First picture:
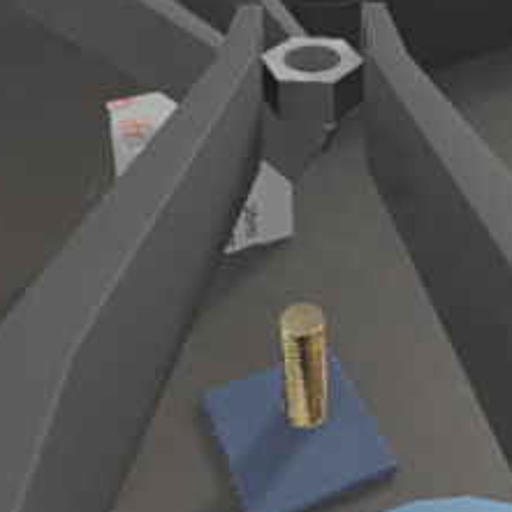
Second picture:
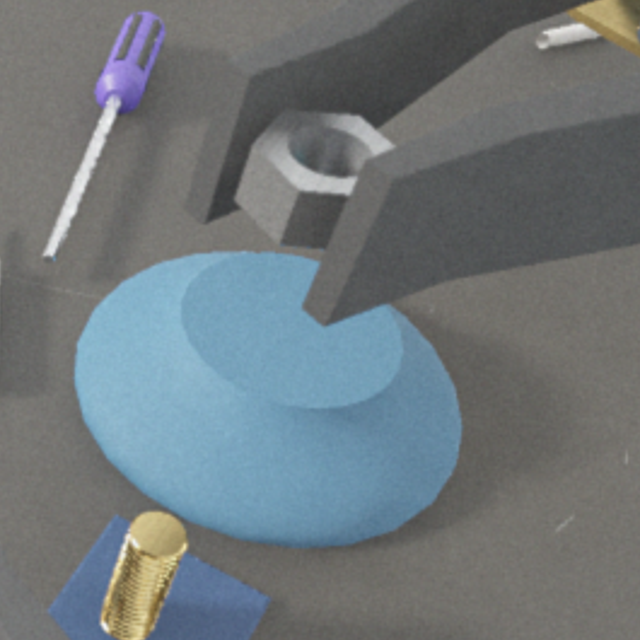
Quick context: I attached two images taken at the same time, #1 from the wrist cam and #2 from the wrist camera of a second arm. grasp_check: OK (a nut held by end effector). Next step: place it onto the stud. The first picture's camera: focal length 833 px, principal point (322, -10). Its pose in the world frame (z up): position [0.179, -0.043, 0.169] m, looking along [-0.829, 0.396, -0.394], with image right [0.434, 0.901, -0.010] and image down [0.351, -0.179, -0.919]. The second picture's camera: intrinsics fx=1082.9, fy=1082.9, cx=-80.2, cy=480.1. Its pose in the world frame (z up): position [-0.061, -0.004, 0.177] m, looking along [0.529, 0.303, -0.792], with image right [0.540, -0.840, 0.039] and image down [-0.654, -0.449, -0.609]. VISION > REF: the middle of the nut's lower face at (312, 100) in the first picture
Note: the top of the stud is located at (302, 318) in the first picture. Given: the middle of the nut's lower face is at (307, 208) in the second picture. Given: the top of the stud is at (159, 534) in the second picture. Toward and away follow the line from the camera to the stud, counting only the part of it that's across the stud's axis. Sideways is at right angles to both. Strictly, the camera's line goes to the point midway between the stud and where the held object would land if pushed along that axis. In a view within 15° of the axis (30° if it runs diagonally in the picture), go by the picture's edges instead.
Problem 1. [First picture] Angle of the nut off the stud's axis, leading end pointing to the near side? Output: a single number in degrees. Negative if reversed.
0

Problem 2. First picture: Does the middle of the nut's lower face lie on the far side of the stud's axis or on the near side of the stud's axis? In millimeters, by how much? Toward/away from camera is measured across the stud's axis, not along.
10 mm to the near side

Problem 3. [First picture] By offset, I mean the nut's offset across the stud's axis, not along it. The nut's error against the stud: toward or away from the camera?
Toward

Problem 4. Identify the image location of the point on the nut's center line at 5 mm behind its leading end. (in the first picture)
(312, 76)

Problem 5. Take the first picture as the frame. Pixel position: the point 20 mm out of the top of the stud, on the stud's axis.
(300, 245)

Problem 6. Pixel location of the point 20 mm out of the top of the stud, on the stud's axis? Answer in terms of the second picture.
(187, 458)

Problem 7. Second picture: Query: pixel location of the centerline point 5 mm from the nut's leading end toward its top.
(320, 175)

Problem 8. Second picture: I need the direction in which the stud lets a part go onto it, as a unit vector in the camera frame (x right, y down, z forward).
[-0.04, 0.61, 0.79]

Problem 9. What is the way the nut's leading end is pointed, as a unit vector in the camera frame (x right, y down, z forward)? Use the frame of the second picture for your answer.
[-0.04, 0.61, 0.79]

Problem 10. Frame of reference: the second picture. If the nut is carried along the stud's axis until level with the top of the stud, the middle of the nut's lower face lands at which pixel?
(192, 497)

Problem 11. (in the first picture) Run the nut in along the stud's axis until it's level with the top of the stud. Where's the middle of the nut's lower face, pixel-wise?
(316, 353)
